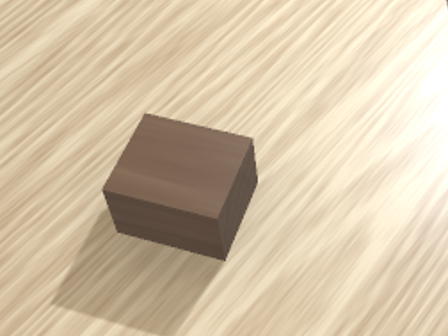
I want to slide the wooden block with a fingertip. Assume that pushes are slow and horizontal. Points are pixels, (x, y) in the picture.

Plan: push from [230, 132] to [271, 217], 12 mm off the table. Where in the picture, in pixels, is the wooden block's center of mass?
[184, 185]

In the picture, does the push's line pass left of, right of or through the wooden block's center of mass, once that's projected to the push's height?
Right of it

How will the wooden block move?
It slides, and turns clockwise by about 40° (seen from above).
